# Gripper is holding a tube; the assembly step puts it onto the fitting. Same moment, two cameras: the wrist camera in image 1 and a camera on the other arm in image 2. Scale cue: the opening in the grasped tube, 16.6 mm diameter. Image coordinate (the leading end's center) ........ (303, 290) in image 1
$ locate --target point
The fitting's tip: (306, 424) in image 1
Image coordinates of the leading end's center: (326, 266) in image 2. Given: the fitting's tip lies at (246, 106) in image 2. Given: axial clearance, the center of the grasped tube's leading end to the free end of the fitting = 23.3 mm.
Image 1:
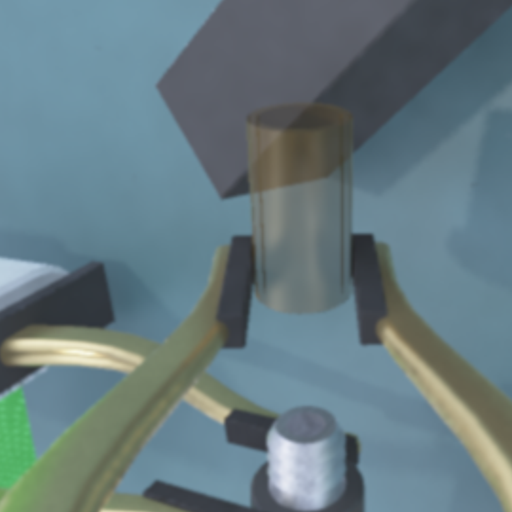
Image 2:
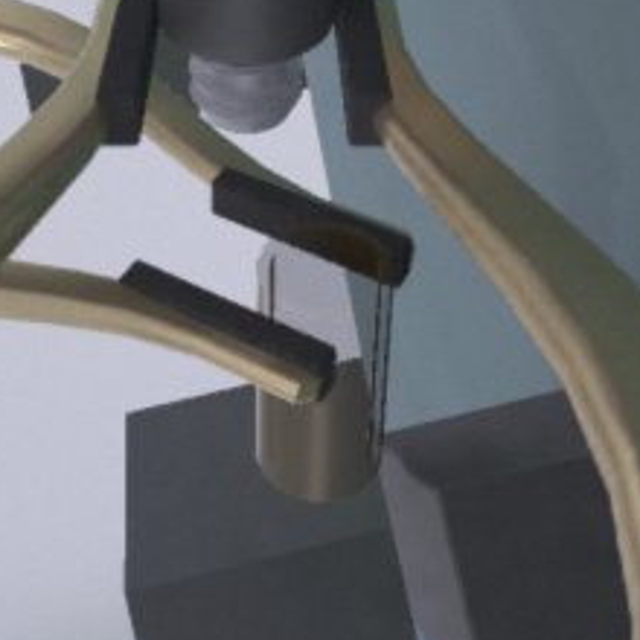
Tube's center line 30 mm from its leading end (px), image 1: (300, 155)
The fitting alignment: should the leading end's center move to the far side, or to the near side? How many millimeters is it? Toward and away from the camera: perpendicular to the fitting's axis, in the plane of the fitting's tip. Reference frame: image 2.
Far side, 6.6 mm
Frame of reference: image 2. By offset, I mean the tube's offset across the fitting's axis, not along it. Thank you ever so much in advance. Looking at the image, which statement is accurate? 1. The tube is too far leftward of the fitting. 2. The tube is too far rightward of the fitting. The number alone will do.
2
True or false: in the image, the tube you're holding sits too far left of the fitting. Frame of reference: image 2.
False
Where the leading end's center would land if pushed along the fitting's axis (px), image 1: (305, 385)
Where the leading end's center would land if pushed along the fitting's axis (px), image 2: (331, 137)
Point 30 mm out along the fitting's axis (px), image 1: (303, 293)
